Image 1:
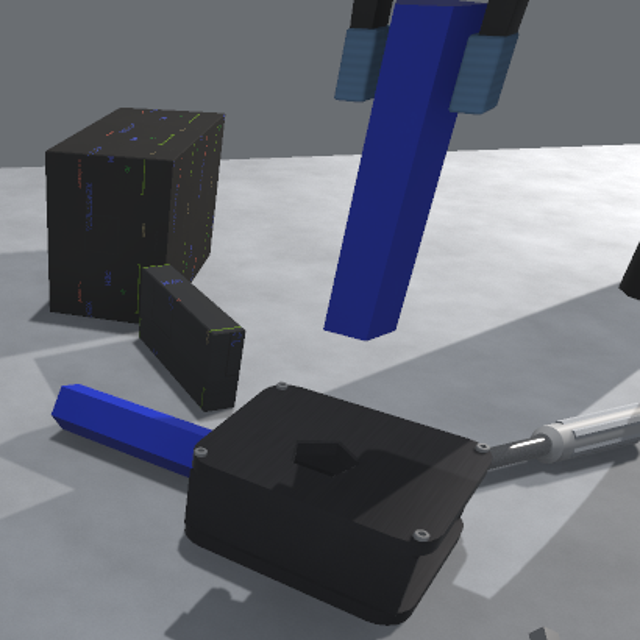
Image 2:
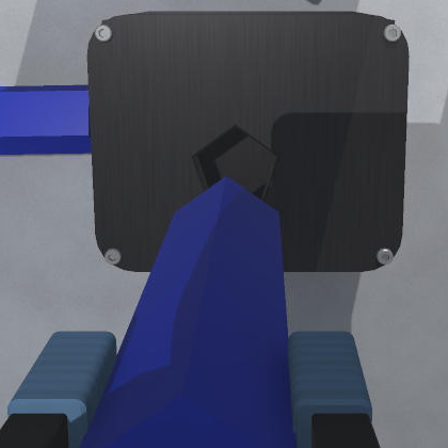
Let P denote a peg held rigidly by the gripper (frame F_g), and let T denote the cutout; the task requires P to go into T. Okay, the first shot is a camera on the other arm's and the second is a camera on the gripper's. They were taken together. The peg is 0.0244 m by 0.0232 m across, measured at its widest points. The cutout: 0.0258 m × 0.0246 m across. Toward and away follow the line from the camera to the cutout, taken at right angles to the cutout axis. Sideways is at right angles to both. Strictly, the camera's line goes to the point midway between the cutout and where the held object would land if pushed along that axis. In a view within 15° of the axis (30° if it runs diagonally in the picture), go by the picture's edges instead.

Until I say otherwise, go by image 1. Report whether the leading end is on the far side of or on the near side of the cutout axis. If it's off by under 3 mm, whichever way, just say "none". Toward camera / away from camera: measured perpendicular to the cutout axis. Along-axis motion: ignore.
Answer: none
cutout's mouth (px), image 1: (324, 456)
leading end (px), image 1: (356, 325)
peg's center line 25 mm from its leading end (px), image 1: (375, 250)
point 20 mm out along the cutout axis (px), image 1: (335, 410)
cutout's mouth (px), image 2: (235, 170)
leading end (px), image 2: (227, 228)
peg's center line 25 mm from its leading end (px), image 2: (220, 270)
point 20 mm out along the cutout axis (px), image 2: (233, 188)
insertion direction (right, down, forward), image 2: [0.00, -0.18, 0.98]
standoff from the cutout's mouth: 53.0 mm
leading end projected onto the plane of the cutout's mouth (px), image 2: (236, 171)
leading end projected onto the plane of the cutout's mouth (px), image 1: (323, 456)

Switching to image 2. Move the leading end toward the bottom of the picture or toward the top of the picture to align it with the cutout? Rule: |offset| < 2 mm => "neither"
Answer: neither

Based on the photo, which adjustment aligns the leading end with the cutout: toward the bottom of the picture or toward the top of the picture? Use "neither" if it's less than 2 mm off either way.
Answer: neither
